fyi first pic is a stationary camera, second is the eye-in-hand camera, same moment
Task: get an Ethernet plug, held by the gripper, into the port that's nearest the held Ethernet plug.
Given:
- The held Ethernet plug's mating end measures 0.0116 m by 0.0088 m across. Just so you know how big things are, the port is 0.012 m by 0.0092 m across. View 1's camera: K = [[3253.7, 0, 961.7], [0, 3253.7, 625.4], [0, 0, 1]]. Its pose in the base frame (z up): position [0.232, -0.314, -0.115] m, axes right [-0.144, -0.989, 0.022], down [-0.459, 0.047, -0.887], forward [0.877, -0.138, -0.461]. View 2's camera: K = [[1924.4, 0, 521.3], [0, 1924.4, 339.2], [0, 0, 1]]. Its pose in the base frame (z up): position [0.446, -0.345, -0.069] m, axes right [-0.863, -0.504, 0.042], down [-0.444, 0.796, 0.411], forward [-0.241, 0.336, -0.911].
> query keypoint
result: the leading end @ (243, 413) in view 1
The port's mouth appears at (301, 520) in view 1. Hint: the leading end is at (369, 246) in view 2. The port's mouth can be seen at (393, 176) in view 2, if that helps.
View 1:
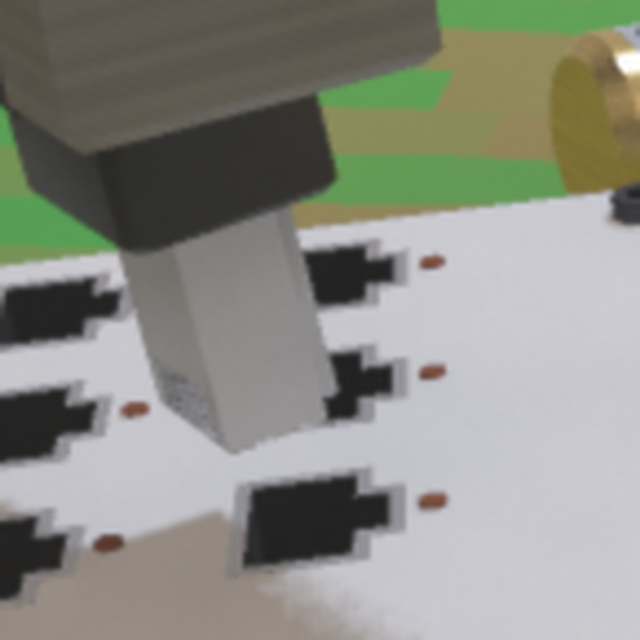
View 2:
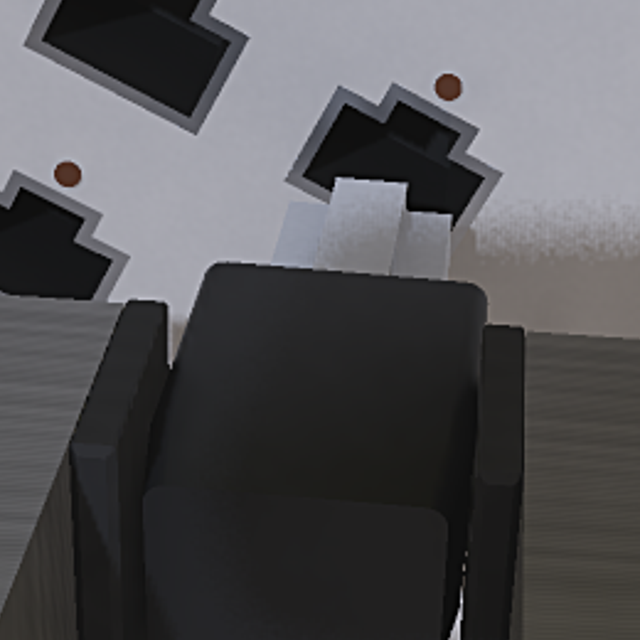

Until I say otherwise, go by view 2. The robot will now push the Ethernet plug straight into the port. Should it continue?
Not yet. Swing the Ethernet plug's tail end 3° toward the viewer, pivoting on its leading end. Turn it 26° clockwise, as seen from its tail end. Move the Ethernet plug 0.9 mm to the right and 2.1 mm toward the viewer. Then slide it straight in.
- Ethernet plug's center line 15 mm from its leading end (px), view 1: (183, 191)
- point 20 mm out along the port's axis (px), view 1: (245, 229)
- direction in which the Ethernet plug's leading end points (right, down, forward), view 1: [0.14, 0.87, 0.47]
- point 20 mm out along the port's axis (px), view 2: (373, 301)
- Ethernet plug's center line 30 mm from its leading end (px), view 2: (314, 495)
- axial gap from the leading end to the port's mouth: 7.9 mm
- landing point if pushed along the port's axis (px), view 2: (377, 200)
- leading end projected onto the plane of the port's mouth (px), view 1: (265, 524)
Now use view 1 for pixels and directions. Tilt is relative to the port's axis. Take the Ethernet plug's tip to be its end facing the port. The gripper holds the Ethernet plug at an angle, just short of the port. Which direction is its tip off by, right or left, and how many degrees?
Right, 4 degrees
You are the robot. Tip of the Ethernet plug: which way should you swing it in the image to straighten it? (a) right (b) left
b
